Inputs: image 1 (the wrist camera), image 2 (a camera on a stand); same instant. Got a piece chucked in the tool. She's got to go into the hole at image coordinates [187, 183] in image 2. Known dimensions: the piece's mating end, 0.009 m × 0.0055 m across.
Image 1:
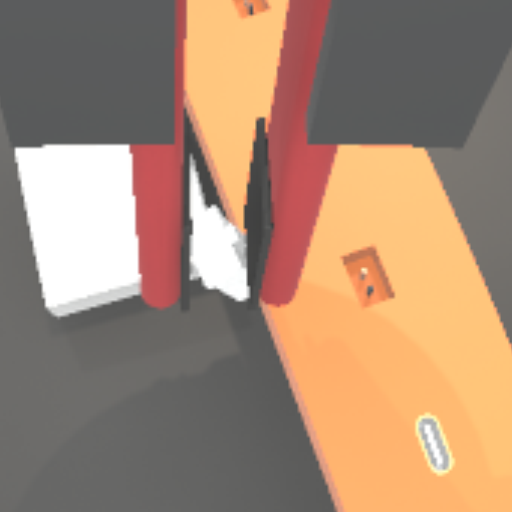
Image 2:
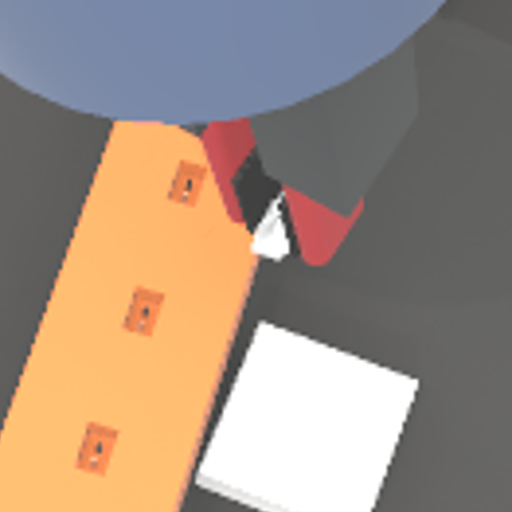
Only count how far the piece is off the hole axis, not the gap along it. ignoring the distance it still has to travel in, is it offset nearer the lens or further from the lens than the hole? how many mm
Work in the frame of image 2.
nearer the lens, 9.6 mm
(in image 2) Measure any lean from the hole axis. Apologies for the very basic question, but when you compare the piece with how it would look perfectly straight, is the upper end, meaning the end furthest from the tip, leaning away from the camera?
No
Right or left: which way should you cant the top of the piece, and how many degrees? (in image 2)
Left, 15.9 degrees
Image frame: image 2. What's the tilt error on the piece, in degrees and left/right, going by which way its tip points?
15.9° left
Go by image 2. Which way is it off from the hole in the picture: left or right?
Right
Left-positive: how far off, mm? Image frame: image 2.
-17.1 mm
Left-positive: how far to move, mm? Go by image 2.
17.1 mm
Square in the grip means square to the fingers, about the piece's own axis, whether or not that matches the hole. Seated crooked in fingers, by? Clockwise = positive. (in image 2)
-21.9°
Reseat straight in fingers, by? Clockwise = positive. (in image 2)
+21.9°
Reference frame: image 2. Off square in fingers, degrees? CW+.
-21.9°
